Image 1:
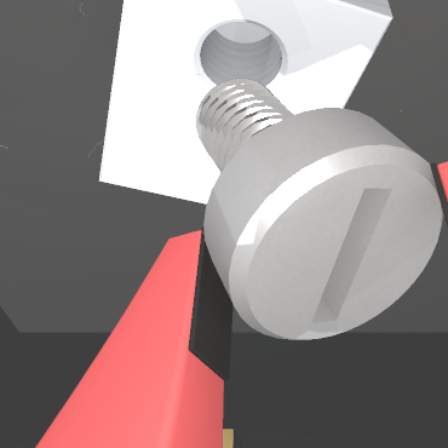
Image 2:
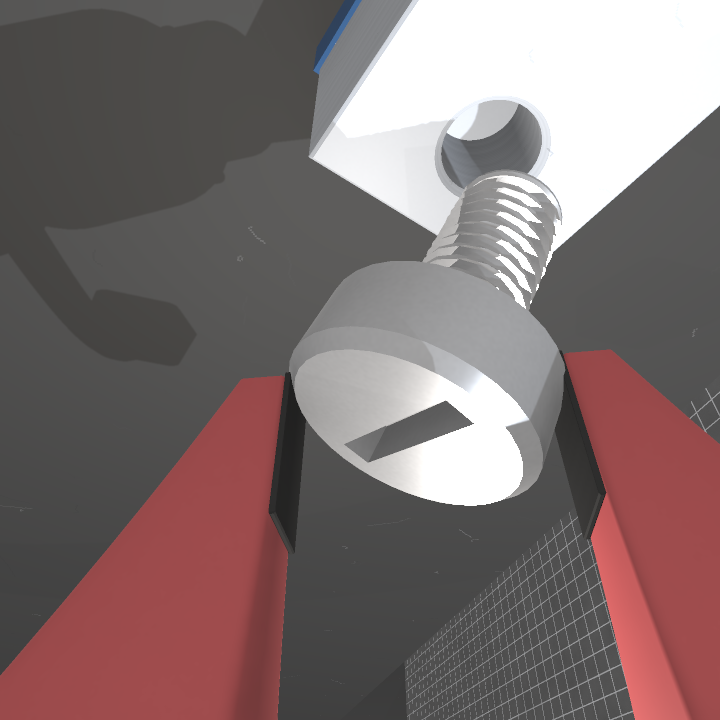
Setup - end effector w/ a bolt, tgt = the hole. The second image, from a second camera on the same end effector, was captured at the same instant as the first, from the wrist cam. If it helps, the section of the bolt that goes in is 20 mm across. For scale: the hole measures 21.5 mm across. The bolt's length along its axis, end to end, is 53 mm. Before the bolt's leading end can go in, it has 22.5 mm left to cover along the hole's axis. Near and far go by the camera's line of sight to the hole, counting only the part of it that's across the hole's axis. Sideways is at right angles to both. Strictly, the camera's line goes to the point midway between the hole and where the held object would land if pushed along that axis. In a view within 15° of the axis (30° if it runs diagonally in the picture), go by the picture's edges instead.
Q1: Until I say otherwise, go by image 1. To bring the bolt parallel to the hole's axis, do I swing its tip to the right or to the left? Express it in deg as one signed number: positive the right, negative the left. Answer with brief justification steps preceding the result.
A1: Tip at (235, 116)
50 mm back along its center line: (339, 248)
If it were straight, that would be at (221, 307)
The difference has a component of 110.2 px to the right
At about 6.11 px/mm, that's 110.2 / 6.11 = 18.0 mm
Its back end leans asin(18.0 / 50) = 21° that way, so its tip points to the left
Answer: 21

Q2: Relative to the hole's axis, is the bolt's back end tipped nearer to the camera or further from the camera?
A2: nearer
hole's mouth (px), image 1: (240, 62)
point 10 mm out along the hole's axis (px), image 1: (239, 85)
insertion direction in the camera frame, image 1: [0.01, -0.73, 0.68]
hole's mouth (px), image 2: (492, 153)
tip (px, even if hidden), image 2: (510, 213)
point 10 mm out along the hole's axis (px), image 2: (499, 177)
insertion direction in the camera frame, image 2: [0.01, -0.73, 0.68]
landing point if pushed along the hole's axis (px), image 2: (493, 154)
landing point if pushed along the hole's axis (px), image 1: (239, 61)

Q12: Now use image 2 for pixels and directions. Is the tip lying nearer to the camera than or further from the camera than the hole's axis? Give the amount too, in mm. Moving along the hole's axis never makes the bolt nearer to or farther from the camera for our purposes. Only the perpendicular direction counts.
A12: further, 0.4 mm
